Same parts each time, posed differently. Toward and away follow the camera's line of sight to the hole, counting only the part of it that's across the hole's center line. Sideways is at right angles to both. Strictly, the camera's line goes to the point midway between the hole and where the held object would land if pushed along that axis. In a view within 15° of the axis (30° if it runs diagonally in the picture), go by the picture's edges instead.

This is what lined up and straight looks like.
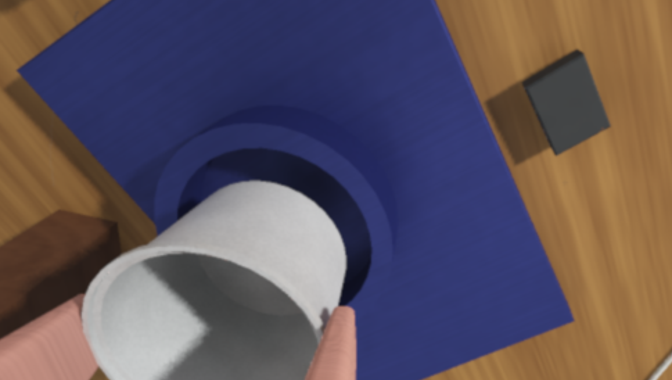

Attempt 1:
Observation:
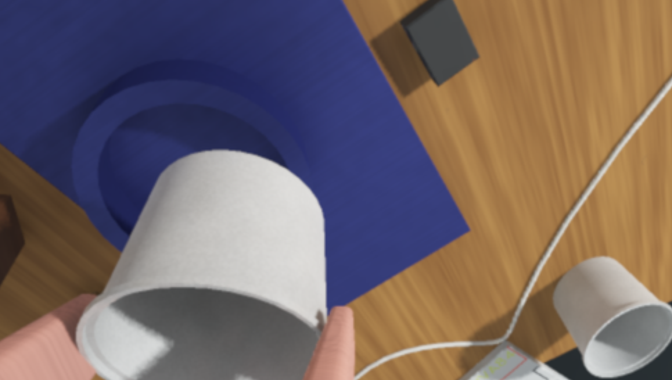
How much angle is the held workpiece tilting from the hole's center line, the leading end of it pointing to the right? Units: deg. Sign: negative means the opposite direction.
6

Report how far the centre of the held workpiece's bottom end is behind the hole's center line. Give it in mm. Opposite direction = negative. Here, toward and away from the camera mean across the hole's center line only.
-11.3

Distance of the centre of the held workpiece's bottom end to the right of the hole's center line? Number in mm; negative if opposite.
10.9

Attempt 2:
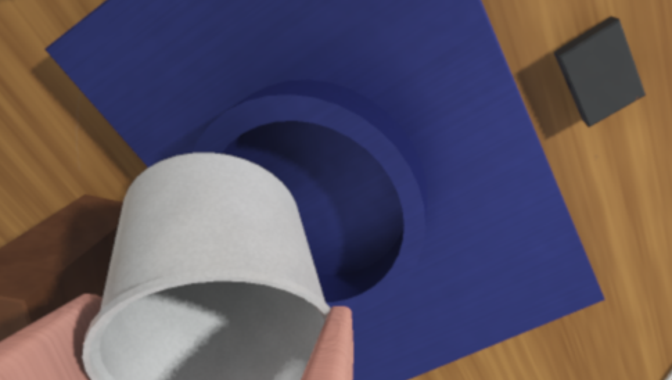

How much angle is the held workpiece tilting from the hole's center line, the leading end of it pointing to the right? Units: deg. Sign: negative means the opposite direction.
-17

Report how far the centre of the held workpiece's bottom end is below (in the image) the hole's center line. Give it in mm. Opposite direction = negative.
-4.3

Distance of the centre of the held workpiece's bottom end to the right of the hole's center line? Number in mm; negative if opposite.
-21.1

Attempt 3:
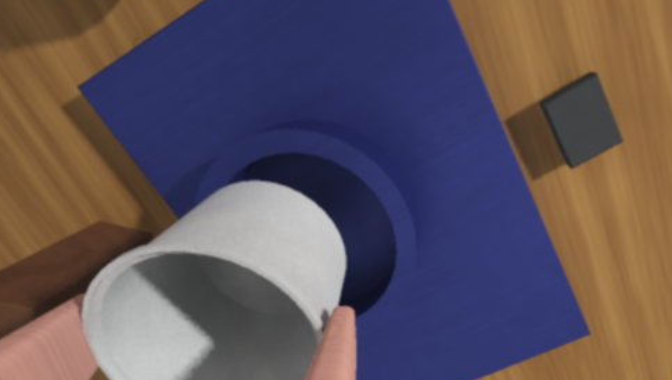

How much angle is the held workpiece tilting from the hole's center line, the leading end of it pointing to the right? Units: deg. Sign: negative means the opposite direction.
-1

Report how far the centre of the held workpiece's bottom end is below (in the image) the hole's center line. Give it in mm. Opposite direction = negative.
-2.4

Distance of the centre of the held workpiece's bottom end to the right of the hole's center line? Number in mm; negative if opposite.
-6.5

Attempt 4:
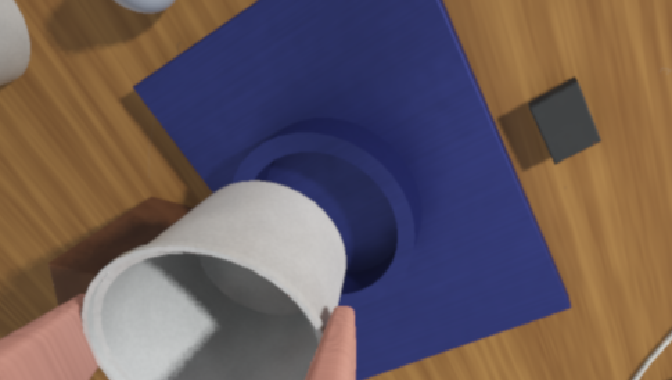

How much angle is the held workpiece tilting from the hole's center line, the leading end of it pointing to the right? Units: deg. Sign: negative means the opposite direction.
-5

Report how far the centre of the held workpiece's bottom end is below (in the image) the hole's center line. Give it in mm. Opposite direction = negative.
-11.3

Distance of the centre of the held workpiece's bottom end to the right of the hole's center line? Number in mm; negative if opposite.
-0.9

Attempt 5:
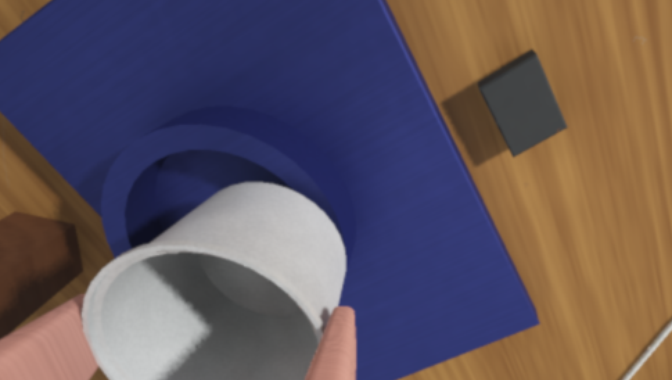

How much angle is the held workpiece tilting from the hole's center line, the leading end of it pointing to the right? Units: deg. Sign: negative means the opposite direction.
0

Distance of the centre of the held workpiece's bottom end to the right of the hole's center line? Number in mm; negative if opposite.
10.7

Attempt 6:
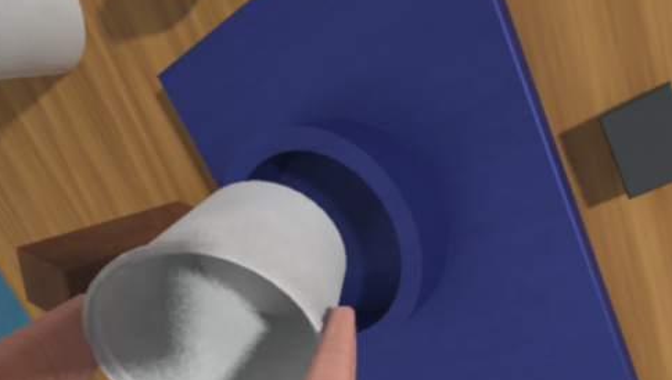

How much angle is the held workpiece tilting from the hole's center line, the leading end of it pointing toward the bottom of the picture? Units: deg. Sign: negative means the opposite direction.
-17

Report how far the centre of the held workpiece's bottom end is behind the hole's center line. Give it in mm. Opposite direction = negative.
7.5

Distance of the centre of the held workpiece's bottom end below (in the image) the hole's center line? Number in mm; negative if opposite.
-4.6

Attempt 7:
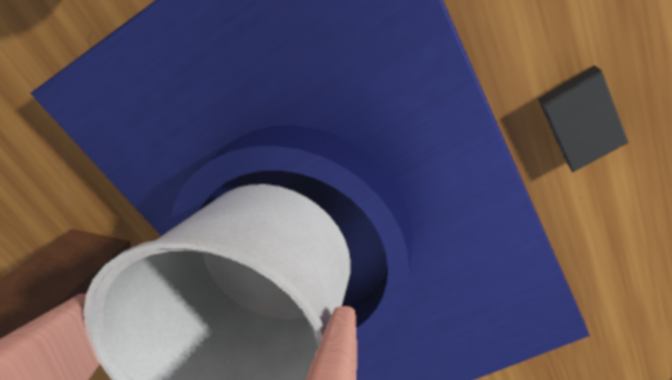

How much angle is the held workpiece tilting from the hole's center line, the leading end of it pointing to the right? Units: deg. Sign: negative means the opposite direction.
2

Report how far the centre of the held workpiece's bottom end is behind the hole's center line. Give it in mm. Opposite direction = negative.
-0.6

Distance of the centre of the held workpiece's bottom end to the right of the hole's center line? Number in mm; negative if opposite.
-4.8
